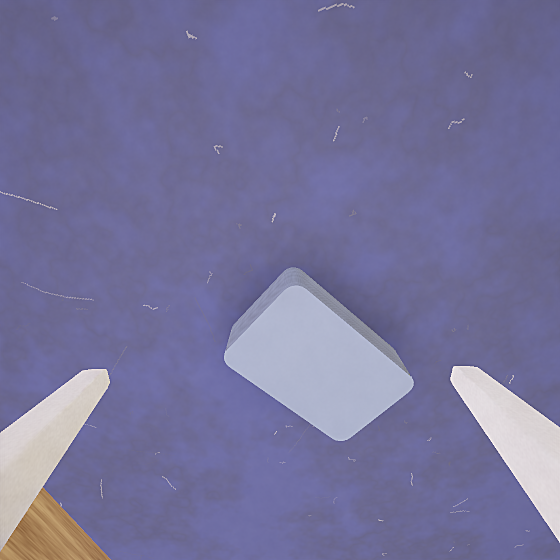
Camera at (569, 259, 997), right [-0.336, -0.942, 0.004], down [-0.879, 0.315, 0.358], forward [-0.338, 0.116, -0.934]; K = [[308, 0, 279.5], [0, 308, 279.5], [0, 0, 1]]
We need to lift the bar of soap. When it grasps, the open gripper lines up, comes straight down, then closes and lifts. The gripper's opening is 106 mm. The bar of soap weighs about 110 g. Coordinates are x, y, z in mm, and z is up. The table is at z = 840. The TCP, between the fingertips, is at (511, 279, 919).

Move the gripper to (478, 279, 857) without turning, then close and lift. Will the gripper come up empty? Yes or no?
No
